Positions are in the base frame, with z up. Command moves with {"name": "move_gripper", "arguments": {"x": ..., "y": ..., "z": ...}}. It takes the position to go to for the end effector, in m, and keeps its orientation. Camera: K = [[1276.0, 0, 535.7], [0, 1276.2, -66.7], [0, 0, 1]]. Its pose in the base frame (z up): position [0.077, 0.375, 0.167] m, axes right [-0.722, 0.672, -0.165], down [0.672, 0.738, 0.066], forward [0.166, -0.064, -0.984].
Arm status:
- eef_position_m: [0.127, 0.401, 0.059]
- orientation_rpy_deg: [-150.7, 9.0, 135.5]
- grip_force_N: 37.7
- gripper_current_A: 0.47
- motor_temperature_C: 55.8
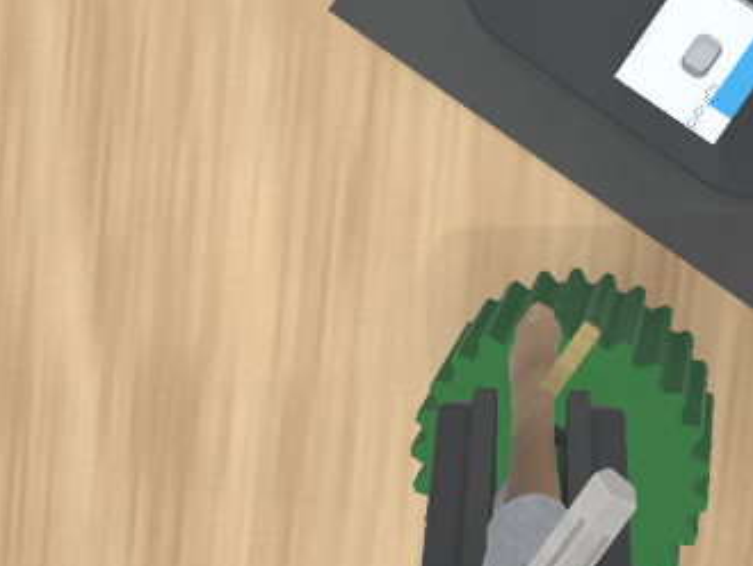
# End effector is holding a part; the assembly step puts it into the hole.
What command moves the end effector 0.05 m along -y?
{"name": "move_gripper", "arguments": {"x": 0.127, "y": 0.351, "z": 0.059}}

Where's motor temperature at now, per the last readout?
55.8 C

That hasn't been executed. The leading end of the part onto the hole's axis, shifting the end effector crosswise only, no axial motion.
{"name": "move_gripper", "arguments": {"x": 0.097, "y": 0.393, "z": 0.059}}
